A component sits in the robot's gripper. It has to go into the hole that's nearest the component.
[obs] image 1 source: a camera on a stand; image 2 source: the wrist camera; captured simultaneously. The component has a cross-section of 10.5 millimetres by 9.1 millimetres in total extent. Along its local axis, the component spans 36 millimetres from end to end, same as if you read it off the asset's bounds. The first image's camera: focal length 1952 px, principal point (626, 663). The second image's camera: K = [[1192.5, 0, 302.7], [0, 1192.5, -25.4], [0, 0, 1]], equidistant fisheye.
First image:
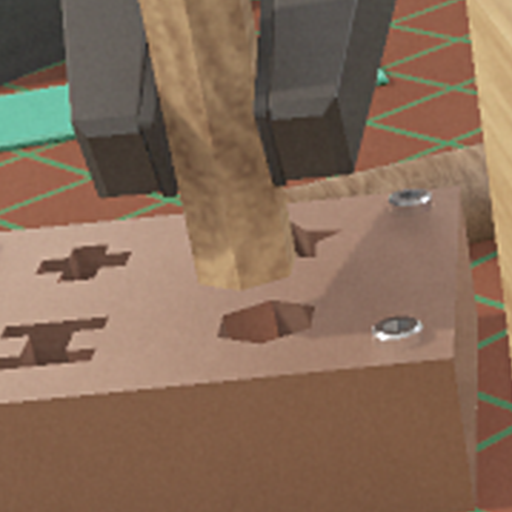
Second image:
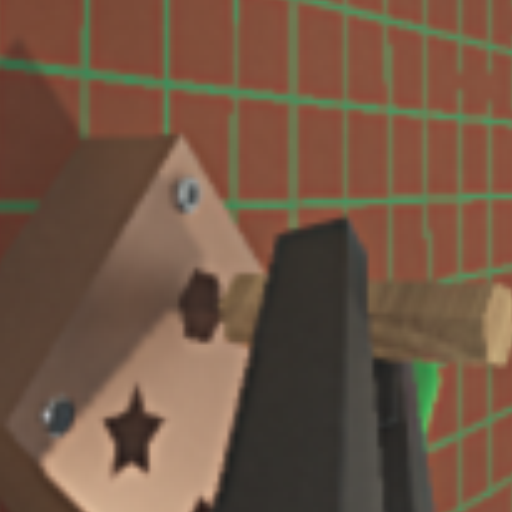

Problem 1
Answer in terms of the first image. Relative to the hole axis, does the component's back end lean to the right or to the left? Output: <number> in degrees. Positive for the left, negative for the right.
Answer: 0
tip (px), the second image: (241, 310)
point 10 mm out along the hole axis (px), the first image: (247, 227)
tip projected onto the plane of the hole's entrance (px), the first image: (258, 323)
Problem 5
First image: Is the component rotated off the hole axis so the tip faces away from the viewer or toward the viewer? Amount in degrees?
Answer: 0 deg
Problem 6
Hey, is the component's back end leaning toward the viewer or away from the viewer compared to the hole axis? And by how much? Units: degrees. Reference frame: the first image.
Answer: 0 deg
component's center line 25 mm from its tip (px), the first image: (198, 15)
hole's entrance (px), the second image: (202, 306)
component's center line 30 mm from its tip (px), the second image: (451, 323)
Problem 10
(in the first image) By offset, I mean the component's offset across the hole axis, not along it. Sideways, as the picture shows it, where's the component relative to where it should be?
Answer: Too far left
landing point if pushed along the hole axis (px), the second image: (205, 308)
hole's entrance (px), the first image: (266, 321)
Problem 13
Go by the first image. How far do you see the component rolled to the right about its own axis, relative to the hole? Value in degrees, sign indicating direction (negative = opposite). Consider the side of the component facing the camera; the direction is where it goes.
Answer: -1
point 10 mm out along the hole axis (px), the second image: (265, 311)
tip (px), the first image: (247, 270)
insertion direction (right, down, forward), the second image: [-0.86, 0.09, 0.51]
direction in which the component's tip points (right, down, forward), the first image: [0.08, 0.83, 0.55]
